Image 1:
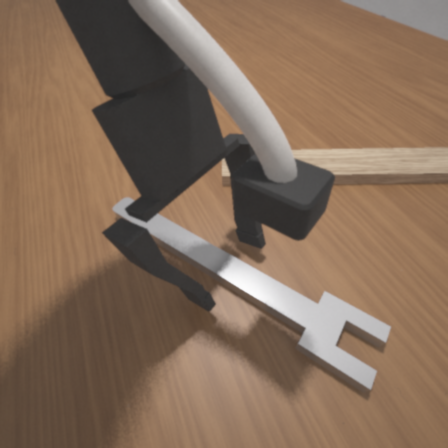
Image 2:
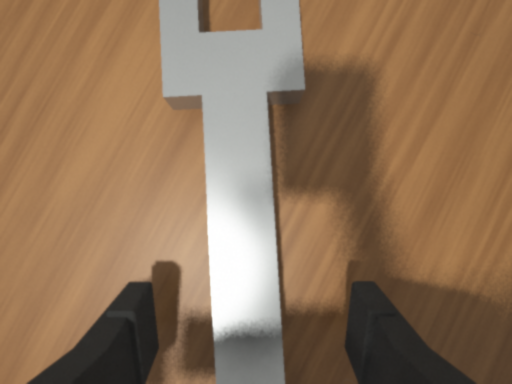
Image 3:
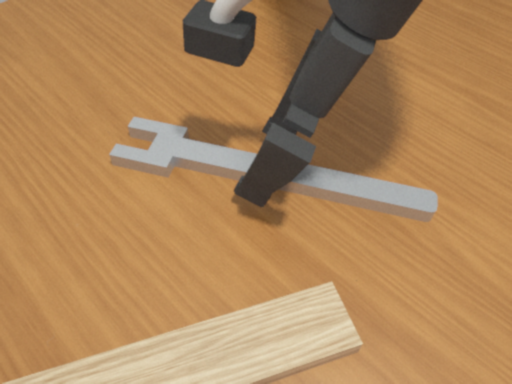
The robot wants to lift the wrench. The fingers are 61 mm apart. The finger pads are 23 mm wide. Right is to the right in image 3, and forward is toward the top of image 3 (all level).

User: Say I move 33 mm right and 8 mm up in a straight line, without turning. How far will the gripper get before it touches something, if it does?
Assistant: All the way
